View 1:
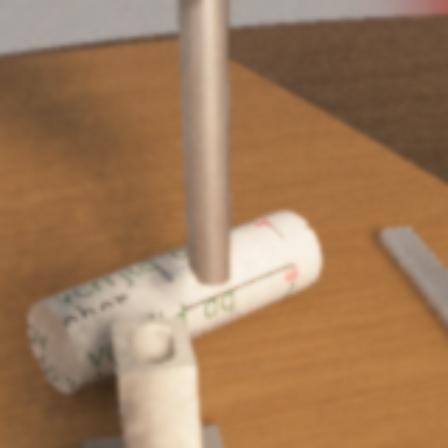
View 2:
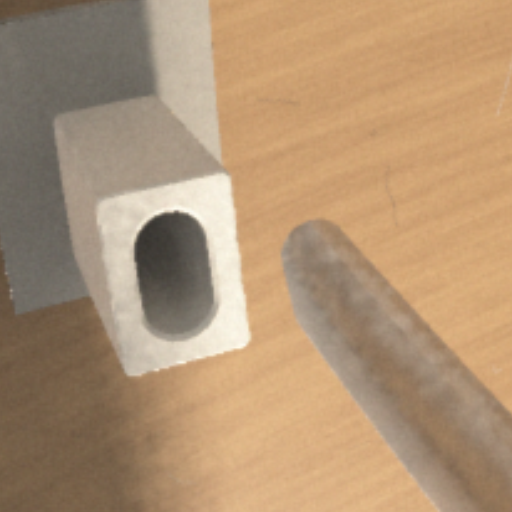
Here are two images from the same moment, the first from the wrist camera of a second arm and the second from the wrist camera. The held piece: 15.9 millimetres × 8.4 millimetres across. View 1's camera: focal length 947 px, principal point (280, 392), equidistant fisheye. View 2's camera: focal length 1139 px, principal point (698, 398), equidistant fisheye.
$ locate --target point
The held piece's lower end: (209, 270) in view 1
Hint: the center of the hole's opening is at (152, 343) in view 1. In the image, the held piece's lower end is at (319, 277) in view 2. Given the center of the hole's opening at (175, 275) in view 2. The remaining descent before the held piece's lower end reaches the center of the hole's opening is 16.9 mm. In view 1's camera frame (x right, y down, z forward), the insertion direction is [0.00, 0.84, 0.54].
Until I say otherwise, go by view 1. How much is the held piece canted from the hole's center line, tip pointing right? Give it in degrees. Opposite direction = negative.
-0.1

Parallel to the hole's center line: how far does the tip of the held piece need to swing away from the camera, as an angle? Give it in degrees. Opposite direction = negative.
-4.0

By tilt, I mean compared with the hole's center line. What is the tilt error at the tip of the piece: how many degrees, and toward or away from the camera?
4.0° away from the camera

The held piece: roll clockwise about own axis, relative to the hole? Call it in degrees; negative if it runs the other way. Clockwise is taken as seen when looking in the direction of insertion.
-7.7

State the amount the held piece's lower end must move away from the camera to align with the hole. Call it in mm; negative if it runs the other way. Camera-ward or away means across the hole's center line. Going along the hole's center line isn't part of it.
-4.0

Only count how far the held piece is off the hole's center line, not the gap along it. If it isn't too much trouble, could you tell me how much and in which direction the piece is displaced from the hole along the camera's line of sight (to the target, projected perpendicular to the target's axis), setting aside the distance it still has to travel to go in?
4.0 mm away from the camera
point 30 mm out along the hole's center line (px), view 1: (144, 228)
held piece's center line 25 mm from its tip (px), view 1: (206, 173)
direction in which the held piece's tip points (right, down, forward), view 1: [-0.01, 0.80, 0.60]
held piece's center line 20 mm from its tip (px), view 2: (382, 354)
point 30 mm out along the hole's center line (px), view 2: (237, 372)
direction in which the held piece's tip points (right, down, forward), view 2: [-0.59, -0.50, 0.64]
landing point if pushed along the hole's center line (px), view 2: (277, 233)
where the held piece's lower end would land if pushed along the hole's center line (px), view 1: (211, 332)
